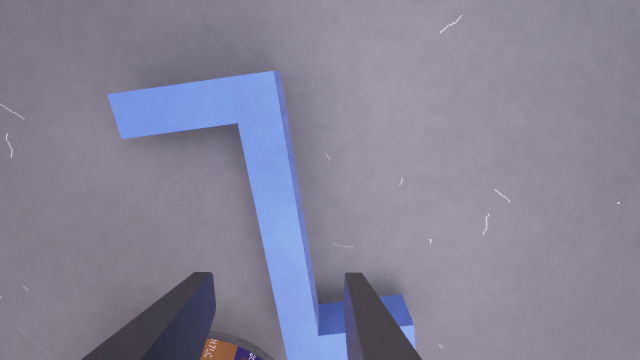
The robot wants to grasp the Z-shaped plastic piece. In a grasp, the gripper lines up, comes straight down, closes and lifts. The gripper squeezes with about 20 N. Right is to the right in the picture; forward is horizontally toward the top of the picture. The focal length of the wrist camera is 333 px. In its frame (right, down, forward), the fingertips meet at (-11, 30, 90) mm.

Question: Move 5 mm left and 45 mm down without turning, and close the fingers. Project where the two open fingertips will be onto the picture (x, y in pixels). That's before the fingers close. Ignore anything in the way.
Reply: (234, 219) and (322, 219)

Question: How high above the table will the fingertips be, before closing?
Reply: 5 mm

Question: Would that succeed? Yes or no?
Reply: Yes
